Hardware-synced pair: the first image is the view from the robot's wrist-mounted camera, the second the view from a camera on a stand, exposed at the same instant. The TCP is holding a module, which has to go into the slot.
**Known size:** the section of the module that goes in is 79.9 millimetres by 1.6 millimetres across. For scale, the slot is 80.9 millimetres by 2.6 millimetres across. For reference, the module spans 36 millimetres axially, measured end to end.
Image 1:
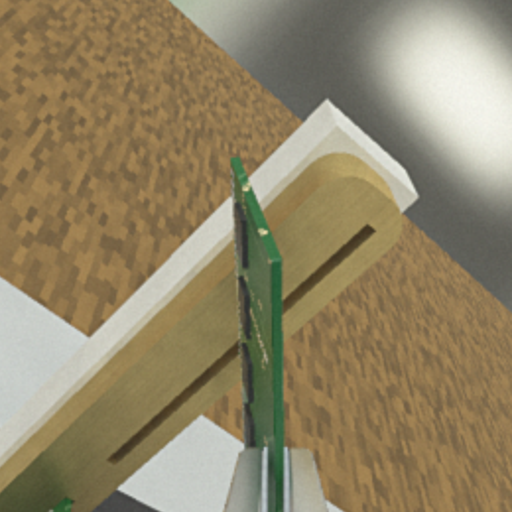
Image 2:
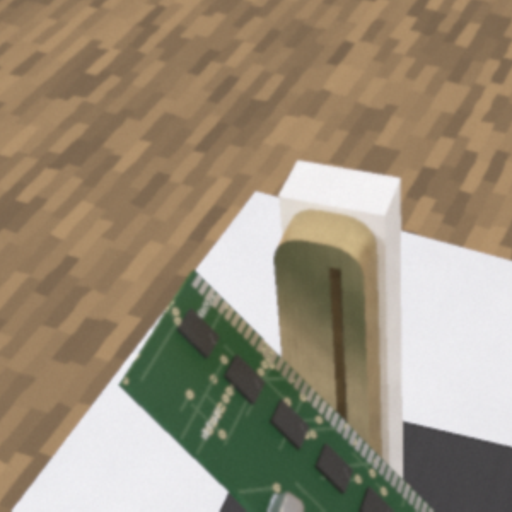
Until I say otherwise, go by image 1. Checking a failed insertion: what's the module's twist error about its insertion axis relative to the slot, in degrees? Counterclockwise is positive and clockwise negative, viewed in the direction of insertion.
44°
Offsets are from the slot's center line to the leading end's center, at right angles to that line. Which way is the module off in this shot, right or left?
It's off to the right.
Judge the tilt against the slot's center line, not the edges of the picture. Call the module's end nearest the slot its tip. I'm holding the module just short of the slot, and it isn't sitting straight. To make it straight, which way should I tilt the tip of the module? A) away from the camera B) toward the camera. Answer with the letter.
B
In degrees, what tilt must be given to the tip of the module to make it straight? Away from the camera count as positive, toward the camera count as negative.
-3°
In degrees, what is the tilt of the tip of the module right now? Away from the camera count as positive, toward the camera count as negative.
+3°
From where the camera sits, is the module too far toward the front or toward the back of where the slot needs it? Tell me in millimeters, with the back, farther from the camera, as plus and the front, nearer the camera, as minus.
-7 mm
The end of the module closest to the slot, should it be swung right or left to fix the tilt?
It should be swung right.
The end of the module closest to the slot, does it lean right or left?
It leans left.
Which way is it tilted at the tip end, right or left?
left
